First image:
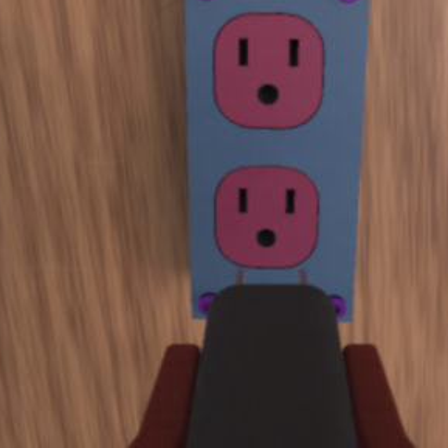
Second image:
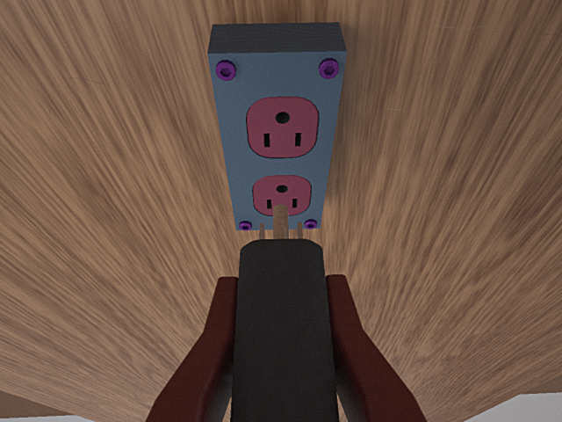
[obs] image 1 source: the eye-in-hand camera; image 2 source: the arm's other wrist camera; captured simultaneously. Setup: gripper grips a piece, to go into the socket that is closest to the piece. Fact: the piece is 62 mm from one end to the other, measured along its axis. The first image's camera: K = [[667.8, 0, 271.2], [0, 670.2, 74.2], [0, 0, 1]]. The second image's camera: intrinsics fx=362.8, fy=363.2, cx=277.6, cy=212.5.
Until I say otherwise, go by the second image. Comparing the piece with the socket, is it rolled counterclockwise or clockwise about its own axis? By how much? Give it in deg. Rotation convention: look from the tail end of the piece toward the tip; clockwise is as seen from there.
Counterclockwise, 0.8 degrees

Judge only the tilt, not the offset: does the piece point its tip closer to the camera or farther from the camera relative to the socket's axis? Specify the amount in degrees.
Closer, 1.4 degrees

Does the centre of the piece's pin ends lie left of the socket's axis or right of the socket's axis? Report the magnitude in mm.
Left, 2.2 mm

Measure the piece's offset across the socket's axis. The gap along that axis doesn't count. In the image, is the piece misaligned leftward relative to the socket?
Yes

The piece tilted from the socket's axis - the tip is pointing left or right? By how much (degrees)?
Right, 1.0 degrees

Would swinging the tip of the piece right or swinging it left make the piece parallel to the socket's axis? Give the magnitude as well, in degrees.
Left, 1.0 degrees

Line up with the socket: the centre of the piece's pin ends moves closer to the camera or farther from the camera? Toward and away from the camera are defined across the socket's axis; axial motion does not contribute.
Closer
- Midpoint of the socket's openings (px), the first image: (266, 218)
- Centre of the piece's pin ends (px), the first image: (271, 303)
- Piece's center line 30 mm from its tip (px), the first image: (271, 408)
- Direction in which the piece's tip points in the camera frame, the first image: [0.00, -0.24, 0.97]
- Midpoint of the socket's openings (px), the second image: (282, 130)
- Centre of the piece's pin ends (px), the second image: (280, 218)
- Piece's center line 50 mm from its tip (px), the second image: (283, 382)
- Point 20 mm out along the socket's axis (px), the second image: (284, 166)
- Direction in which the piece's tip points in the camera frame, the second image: [-0.01, -0.81, 0.59]
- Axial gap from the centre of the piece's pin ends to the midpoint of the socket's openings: 41.8 mm
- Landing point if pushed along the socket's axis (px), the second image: (277, 134)
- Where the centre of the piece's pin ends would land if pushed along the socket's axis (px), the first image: (274, 210)
